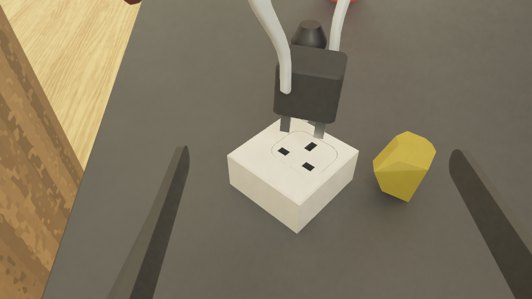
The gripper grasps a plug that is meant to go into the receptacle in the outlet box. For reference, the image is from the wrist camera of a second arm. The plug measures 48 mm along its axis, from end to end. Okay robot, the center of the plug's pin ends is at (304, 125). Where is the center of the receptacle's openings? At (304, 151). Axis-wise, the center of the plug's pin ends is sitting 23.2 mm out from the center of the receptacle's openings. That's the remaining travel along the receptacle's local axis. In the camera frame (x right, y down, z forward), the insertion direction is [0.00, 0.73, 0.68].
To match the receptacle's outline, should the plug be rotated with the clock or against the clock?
with
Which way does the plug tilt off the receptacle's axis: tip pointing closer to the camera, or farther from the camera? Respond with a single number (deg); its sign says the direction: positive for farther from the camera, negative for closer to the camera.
-2
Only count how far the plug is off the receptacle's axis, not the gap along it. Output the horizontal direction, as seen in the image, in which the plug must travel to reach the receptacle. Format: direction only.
right
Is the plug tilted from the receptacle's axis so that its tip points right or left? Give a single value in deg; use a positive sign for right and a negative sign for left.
-2
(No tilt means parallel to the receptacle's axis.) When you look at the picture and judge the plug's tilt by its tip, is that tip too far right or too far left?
The tip is too far left.
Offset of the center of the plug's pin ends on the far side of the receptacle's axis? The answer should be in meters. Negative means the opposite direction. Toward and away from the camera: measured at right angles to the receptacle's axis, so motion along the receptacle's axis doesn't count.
+0.0013
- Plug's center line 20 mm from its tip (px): (307, 100)
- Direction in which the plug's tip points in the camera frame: [-0.04, 0.75, 0.67]
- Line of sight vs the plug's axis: 53 deg
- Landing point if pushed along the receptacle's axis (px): (301, 150)
